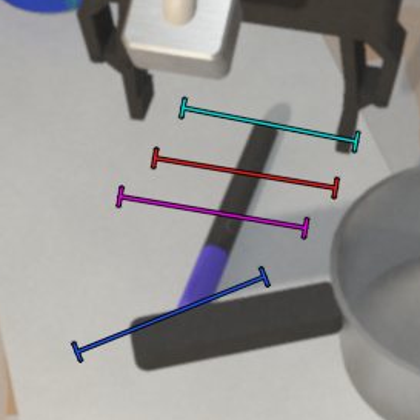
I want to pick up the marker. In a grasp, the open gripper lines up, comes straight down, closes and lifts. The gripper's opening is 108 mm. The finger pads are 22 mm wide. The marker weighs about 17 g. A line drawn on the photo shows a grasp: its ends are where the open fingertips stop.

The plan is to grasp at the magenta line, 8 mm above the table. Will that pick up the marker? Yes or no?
Yes
